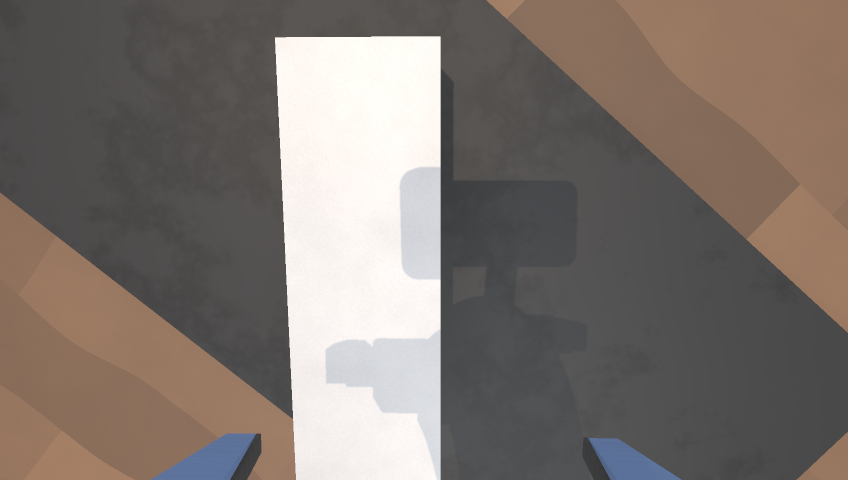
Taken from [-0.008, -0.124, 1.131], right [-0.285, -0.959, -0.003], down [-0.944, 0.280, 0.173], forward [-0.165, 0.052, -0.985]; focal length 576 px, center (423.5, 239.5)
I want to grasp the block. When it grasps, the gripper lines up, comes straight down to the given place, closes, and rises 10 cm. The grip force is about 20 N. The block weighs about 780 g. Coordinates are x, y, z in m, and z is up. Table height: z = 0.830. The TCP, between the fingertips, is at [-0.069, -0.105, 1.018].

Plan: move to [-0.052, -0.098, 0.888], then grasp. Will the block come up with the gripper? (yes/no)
no
